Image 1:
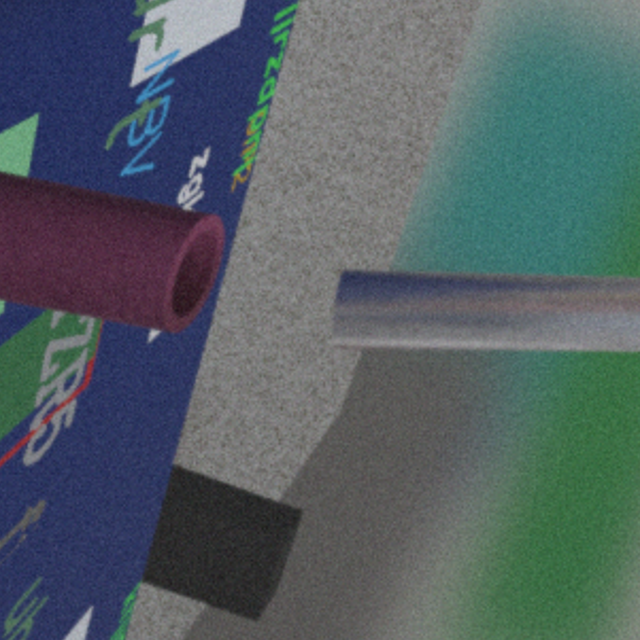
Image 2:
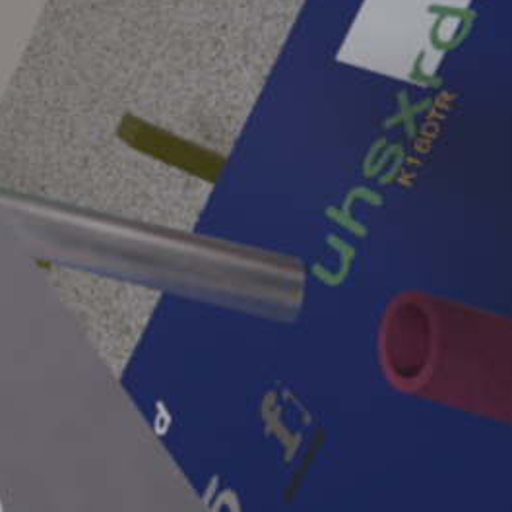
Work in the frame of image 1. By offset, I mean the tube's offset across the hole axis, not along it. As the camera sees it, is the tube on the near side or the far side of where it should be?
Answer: the far side
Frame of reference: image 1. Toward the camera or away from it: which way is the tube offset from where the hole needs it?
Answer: Away
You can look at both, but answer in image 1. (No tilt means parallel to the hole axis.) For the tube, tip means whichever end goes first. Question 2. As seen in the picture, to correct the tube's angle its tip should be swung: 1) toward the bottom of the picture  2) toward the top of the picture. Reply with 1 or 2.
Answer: 2
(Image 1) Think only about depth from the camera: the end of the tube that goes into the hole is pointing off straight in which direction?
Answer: Toward the camera
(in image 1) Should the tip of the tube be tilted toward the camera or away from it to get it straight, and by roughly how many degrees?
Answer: Away from the camera, 5°
